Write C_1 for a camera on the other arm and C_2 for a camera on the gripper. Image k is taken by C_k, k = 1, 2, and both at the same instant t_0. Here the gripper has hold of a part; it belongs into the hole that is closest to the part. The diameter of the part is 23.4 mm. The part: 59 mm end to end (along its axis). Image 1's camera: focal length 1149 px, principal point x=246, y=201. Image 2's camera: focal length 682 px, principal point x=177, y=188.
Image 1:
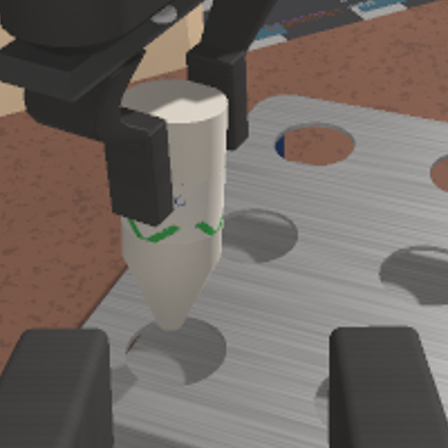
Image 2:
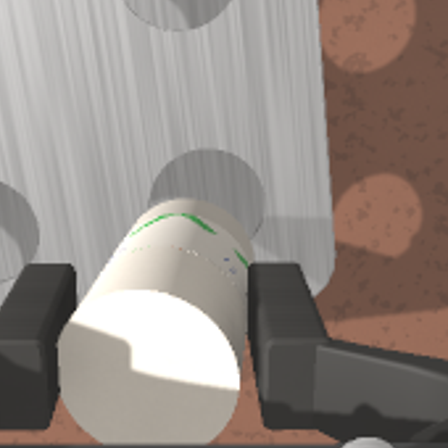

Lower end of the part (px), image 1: x=170, y=323
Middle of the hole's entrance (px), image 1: x=175, y=350
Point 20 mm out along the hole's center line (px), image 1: x=169, y=288
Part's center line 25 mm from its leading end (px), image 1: x=171, y=235
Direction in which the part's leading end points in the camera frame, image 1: [-0.05, 0.87, 0.48]
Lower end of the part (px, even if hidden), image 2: x=203, y=224
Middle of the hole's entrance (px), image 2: x=207, y=205
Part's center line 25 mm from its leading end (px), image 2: x=185, y=270
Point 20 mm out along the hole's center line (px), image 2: x=210, y=238
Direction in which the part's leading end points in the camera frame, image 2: [0.16, -0.27, 0.95]
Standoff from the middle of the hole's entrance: 7.3 mm
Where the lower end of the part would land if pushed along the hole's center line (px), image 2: x=202, y=213
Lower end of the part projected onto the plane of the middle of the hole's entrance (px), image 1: x=172, y=345

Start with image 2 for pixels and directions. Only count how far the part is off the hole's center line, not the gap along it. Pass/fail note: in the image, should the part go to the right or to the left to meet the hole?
To the right

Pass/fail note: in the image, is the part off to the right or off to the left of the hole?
Off to the left

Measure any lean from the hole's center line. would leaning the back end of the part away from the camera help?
yes

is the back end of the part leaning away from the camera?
no

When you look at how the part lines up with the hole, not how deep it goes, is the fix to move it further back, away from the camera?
No

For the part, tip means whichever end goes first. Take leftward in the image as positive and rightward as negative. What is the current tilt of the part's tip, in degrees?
-8°

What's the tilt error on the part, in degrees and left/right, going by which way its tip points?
8° right

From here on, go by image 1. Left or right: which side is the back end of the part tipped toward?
Right

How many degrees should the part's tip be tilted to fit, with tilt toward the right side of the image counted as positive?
6°
